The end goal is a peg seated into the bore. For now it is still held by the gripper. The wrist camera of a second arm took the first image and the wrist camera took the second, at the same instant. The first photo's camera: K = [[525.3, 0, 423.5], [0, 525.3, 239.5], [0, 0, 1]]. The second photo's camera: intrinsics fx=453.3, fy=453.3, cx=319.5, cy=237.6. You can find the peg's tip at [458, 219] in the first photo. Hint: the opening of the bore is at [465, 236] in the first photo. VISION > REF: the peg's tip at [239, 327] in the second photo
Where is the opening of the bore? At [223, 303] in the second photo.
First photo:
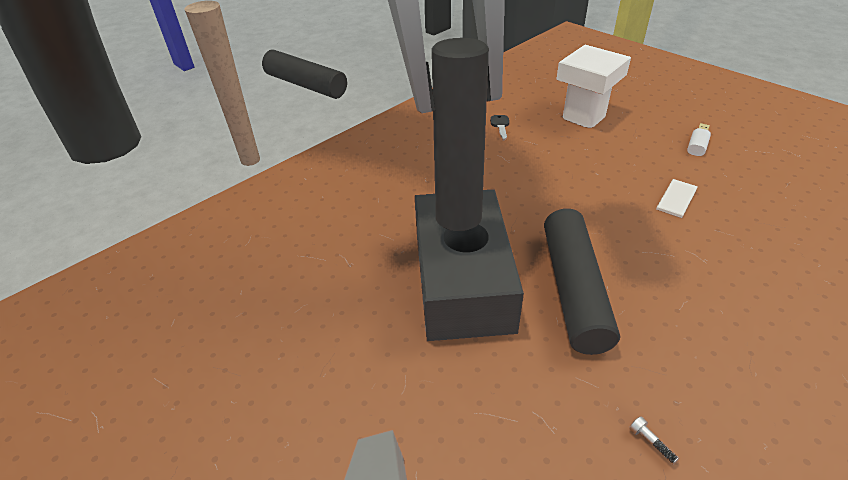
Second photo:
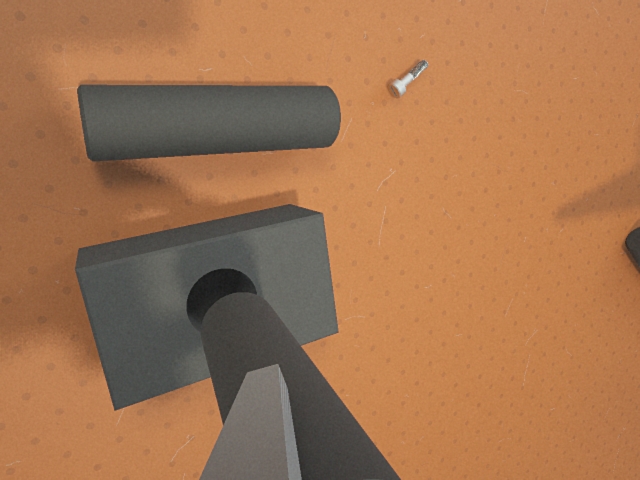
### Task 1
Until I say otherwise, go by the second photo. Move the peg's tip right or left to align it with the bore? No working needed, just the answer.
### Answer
Left
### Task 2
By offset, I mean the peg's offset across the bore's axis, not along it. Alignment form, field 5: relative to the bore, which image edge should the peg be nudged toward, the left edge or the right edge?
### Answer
Left edge
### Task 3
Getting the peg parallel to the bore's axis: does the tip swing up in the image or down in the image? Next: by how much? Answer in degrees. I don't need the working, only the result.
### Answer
0°
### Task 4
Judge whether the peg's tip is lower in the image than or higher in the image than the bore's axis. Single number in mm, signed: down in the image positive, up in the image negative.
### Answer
+4.8
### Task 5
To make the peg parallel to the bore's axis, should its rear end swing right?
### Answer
Yes
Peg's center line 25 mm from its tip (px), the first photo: [458, 184]
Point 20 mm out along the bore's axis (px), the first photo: [466, 213]
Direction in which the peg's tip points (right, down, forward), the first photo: [0.03, 0.80, 0.61]
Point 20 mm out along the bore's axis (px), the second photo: [236, 319]
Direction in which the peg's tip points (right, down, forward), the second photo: [-0.34, -0.18, 0.92]
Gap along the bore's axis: 16.5 mm
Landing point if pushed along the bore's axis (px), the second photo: [227, 313]
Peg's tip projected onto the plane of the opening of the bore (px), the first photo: [458, 238]
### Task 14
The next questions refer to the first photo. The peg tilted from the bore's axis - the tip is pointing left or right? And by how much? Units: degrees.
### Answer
0°
